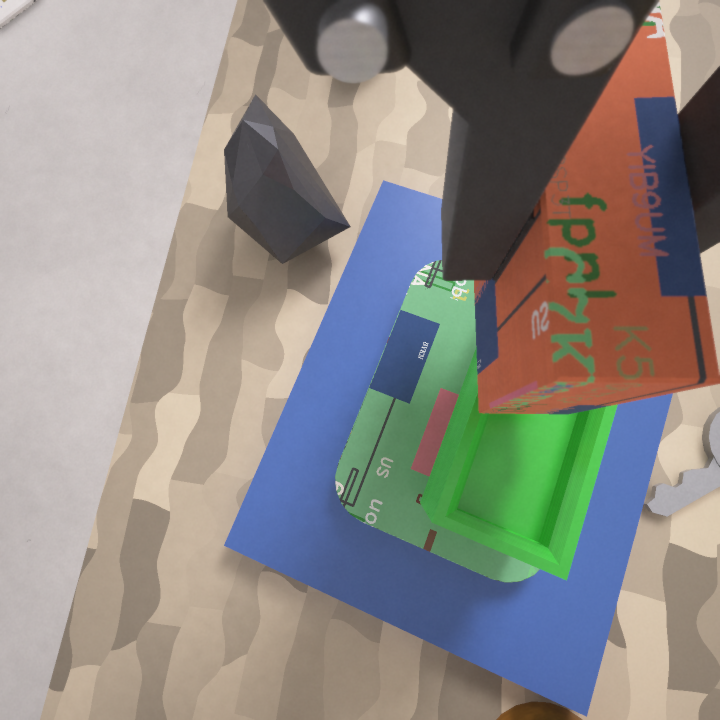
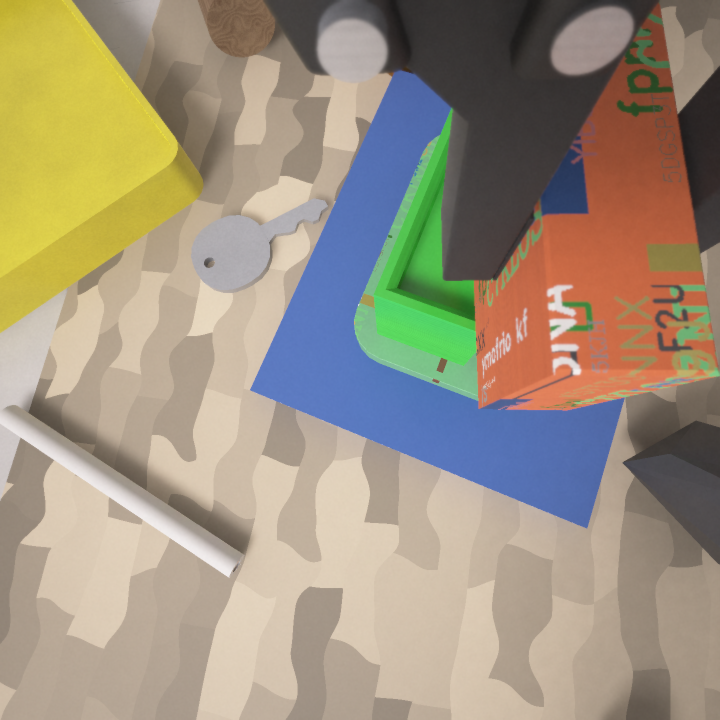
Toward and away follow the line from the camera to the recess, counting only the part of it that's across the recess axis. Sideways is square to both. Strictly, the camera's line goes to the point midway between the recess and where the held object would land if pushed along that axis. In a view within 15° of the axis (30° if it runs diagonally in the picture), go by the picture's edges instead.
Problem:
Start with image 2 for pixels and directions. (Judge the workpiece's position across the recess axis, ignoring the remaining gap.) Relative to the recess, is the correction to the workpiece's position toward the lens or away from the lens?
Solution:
Away from the lens

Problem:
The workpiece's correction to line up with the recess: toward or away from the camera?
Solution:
Away

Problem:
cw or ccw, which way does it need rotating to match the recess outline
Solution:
cw

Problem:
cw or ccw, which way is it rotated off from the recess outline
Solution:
ccw

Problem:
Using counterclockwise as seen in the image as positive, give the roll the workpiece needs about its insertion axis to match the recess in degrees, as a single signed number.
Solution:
-21

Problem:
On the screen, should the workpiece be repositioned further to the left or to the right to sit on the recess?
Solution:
It should be repositioned further to the left.

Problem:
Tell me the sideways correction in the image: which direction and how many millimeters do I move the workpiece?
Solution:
Left, 16 mm
